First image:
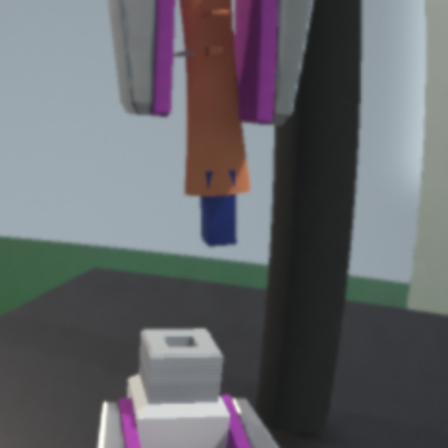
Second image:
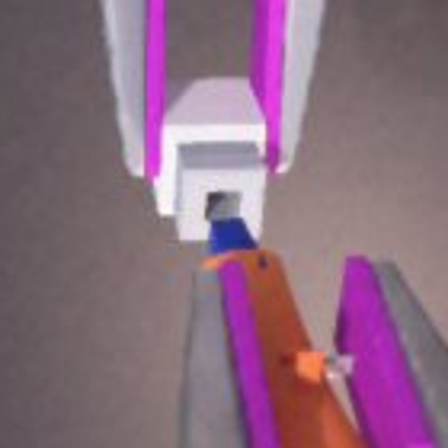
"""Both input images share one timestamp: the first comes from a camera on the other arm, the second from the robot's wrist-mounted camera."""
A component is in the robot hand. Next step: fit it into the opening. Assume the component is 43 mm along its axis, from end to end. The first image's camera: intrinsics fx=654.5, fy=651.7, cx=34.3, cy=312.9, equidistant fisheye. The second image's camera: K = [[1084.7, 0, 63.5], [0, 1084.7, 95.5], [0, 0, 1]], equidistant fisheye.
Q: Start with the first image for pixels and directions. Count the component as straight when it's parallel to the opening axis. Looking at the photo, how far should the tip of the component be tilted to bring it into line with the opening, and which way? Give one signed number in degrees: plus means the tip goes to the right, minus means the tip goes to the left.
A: -4°
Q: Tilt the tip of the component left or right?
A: Left
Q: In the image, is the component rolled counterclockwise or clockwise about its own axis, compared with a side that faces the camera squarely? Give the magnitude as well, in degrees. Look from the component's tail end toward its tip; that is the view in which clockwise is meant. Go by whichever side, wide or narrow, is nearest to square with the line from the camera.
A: Can't tell exactly from this view: somewhere between 3 degrees counterclockwise and 34 degrees counterclockwise. A closer look or another angle would help.
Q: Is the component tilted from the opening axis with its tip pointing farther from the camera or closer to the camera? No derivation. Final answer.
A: Farther
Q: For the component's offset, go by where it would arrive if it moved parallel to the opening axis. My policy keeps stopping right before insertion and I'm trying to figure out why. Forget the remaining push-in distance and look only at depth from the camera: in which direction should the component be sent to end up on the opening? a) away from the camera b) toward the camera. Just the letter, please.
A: a
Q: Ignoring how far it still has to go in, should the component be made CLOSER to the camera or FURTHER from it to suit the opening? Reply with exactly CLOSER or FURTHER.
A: FURTHER
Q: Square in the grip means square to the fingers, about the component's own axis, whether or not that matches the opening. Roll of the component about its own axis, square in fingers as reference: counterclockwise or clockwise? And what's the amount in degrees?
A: 0 degrees
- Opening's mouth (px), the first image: [180, 341]
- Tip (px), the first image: [219, 242]
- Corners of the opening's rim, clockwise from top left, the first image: [163, 335], [192, 335], [198, 346], [168, 347]
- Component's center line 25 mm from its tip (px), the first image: [209, 43]
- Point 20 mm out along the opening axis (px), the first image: [187, 203]
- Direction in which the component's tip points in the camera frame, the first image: [0.10, 0.93, 0.36]
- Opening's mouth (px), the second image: [223, 206]
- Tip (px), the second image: [225, 233]
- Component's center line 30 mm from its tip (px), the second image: [308, 417]
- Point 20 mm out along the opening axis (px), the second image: [251, 305]
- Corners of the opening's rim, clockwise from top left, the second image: [206, 192], [242, 191], [239, 221], [204, 222]
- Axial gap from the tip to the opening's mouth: 16.3 mm
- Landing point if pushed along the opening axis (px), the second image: [204, 158]
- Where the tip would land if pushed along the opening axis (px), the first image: [210, 359]
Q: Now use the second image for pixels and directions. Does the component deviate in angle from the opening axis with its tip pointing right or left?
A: Left
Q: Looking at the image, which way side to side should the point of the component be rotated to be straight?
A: Right
